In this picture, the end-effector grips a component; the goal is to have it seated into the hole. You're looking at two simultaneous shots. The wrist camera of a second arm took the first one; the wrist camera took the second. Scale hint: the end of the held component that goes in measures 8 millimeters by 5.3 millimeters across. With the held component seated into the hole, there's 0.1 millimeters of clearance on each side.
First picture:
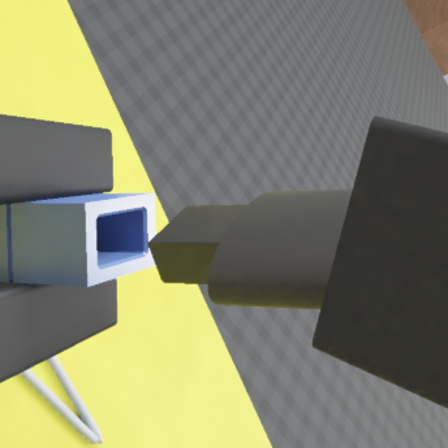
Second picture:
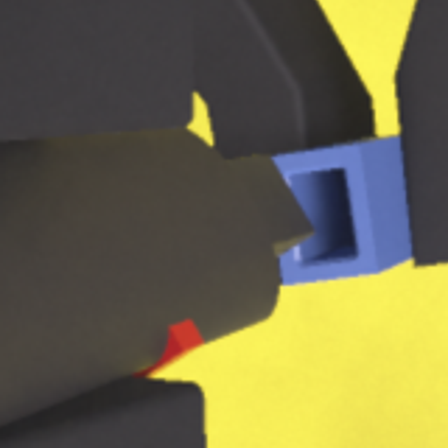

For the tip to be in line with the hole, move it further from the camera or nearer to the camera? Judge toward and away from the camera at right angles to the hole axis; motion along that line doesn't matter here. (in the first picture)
further

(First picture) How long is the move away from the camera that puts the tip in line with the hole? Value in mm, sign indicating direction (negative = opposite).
1.7

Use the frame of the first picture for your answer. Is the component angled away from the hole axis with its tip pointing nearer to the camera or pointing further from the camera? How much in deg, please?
2 deg further

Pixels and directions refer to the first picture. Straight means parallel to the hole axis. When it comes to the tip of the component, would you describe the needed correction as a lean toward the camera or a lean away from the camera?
Toward

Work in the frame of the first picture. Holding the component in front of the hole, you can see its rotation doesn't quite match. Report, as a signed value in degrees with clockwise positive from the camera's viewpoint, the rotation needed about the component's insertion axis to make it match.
+24 degrees

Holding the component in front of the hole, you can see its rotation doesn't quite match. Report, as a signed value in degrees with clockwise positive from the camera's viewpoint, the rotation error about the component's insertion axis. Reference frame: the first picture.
-24 degrees
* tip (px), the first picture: (174, 243)
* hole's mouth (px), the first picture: (123, 236)
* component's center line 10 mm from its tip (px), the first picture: (252, 243)
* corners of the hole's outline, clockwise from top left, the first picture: (98, 217), (145, 209), (146, 253), (99, 266)
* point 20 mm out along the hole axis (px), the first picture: (274, 239)
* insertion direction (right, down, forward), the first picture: [-0.94, 0.03, 0.33]
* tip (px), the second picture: (269, 208)
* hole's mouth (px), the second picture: (321, 215)
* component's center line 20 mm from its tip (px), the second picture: (132, 239)
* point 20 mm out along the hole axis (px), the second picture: (201, 252)
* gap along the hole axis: 8.4 mm
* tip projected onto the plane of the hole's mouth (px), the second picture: (314, 196)
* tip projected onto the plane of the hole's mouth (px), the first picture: (113, 241)

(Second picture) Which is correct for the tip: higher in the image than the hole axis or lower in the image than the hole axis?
higher

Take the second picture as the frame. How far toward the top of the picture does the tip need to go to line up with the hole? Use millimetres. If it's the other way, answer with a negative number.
-1.8
